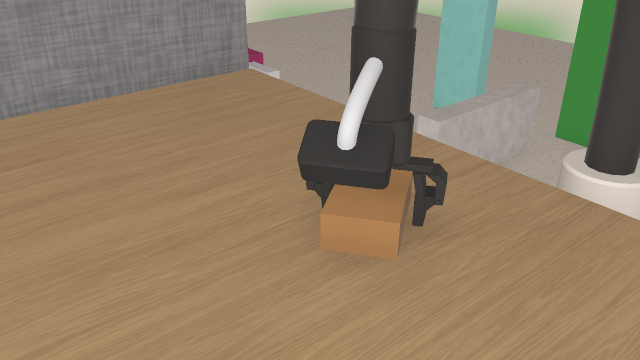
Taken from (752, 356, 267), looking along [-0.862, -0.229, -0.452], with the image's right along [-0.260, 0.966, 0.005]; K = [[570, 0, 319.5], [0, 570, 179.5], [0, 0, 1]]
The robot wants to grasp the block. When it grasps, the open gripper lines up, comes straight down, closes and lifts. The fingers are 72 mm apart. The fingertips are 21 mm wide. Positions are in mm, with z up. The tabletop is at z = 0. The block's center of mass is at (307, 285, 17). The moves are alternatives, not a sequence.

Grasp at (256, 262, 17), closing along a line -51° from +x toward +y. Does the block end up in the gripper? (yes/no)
no

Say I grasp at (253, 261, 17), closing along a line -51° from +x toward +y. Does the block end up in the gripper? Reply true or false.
false

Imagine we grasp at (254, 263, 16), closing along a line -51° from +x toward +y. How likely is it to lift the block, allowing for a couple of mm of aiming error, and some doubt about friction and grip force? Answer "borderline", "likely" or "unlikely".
unlikely

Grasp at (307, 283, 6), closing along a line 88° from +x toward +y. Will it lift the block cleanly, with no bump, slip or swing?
Yes.

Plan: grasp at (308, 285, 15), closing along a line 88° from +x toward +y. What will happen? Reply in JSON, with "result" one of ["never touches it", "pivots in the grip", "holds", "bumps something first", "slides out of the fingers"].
{"result": "holds"}

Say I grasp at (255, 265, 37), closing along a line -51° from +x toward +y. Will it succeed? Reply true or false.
false
